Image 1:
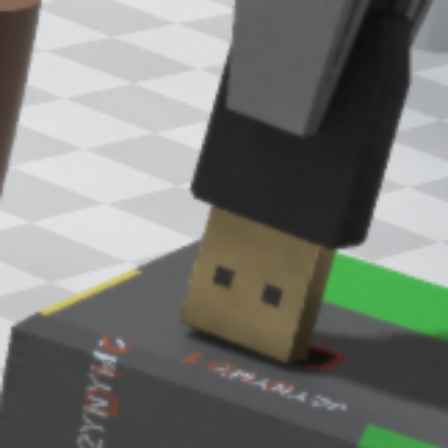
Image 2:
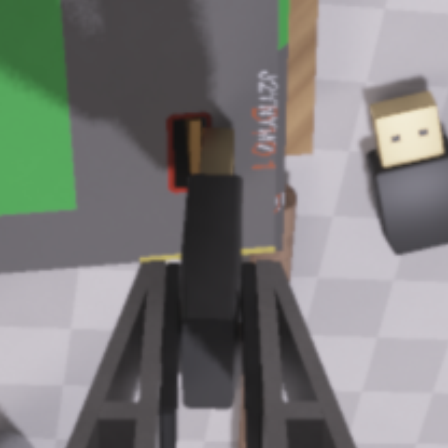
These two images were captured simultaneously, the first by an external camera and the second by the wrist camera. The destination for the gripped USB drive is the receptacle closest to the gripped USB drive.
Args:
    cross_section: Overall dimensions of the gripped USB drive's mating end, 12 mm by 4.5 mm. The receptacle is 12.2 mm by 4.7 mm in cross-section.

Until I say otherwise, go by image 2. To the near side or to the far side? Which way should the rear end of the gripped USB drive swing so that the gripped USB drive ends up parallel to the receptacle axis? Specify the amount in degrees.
Far side, 3°

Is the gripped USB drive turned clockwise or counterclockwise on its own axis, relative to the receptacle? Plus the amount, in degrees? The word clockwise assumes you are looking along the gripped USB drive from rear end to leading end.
Clockwise, 1°

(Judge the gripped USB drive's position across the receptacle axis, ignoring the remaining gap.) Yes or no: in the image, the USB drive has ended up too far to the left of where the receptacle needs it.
No

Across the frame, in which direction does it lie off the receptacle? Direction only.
right

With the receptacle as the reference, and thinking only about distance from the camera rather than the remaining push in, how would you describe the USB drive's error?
Further from the camera than the target

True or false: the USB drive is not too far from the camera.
False

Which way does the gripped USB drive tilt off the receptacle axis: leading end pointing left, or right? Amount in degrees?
Right, 8°
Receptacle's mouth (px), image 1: x=272, y=343
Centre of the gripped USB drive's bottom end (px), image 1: x=241, y=341
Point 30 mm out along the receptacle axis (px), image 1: x=326, y=45
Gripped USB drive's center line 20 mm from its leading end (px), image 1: x=298, y=141
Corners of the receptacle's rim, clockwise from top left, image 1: x=205, y=330, x=227, y=319, x=339, y=356, x=318, y=368
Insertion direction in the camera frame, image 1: [-0.17, 0.97, 0.19]
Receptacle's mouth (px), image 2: x=189, y=153
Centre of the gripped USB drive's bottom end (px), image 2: x=218, y=162
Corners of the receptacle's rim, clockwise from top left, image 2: x=171, y=118, x=206, y=116, x=207, y=186, x=173, y=188
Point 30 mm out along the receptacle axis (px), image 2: x=211, y=329
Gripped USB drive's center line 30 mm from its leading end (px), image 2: x=209, y=333
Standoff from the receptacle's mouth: 0.7 mm
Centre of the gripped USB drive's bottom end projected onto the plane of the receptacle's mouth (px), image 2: x=218, y=159
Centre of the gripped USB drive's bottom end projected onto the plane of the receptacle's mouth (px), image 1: x=240, y=348

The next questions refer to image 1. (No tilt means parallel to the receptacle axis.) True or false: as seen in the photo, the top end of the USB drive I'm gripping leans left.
False
